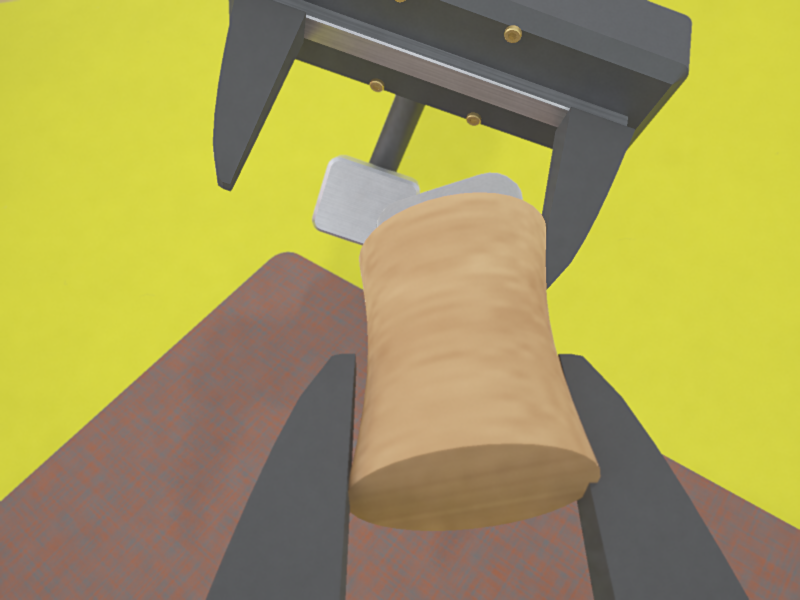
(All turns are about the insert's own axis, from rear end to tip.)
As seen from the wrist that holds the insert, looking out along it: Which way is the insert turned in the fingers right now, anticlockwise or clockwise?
anticlockwise
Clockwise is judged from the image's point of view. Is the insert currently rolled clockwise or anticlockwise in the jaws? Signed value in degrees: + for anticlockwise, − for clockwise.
22
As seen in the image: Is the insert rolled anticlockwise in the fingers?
yes
